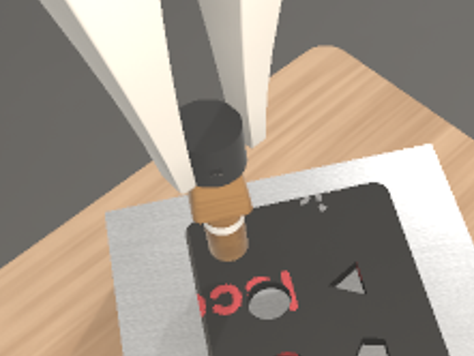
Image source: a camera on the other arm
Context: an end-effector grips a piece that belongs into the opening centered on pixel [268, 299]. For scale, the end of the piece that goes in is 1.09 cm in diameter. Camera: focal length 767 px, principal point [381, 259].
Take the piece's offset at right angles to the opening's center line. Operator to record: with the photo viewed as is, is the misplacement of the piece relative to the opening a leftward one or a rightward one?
Leftward

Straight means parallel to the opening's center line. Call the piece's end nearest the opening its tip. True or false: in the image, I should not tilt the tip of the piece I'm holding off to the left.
True

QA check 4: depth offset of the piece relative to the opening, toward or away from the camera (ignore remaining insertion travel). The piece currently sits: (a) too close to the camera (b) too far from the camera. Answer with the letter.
b
